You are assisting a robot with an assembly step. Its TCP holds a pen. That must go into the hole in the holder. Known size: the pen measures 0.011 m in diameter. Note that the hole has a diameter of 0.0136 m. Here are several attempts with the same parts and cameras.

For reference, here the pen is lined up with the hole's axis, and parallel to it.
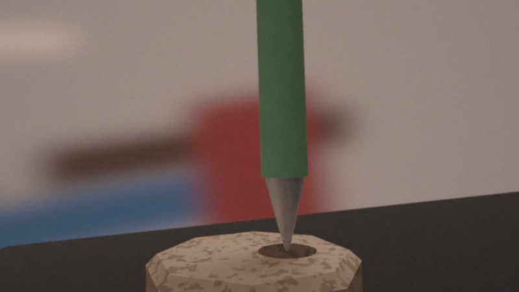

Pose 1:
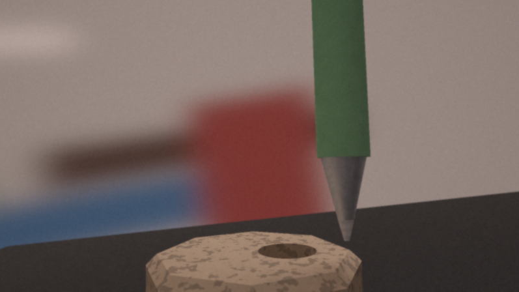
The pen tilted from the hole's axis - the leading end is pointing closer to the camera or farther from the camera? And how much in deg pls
Closer, 4 deg

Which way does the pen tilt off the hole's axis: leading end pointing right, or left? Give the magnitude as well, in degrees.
0 deg
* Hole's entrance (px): (287, 250)

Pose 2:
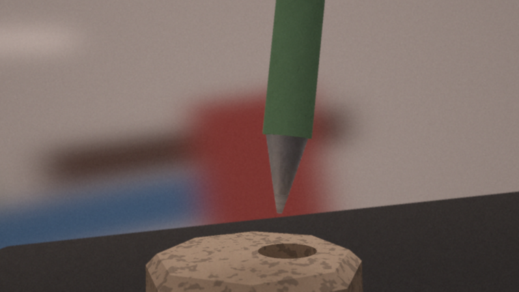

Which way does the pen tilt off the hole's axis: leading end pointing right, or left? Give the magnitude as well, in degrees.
Left, 7 deg
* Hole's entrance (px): (287, 250)

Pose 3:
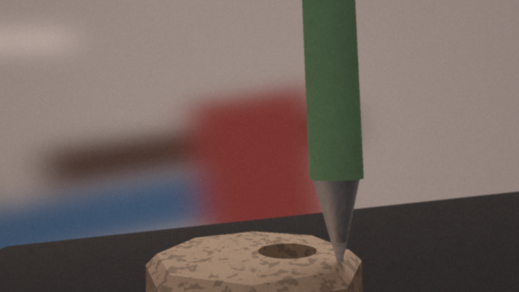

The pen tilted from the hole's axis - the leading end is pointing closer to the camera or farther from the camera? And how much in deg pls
0 deg

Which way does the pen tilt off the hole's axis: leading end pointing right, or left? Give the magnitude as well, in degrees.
0 deg
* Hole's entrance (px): (287, 250)

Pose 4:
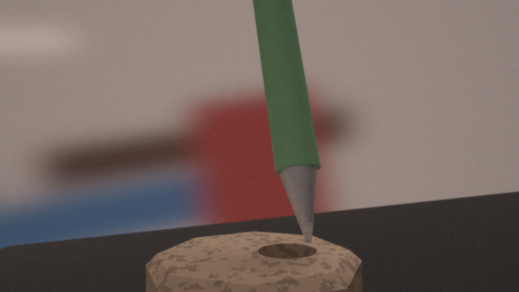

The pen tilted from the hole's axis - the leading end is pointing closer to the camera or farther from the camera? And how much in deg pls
Closer, 17 deg

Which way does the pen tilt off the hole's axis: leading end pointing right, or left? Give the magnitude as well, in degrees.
Right, 6 deg
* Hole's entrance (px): (287, 250)

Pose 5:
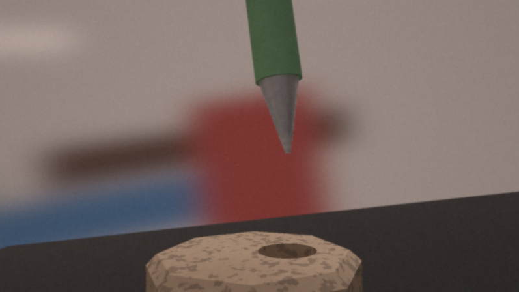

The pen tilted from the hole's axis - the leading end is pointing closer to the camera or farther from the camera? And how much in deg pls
Closer, 6 deg

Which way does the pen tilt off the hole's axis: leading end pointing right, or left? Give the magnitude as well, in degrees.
Right, 5 deg
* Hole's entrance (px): (287, 250)

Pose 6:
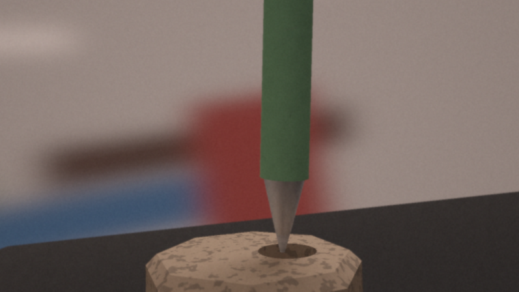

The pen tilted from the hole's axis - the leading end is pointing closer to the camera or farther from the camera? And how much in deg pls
Farther, 5 deg

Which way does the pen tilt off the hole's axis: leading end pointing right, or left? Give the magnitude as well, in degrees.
Left, 3 deg
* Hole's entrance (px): (287, 250)

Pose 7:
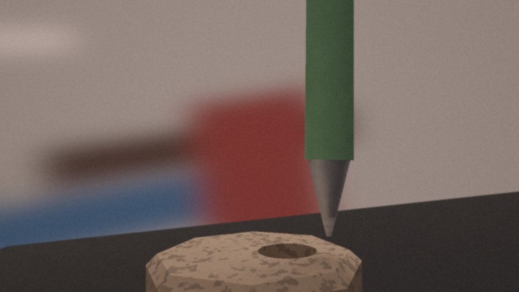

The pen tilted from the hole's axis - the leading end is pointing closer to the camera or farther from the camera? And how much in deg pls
Closer, 2 deg

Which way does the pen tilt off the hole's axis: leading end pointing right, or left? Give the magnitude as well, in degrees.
Left, 3 deg
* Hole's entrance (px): (287, 250)
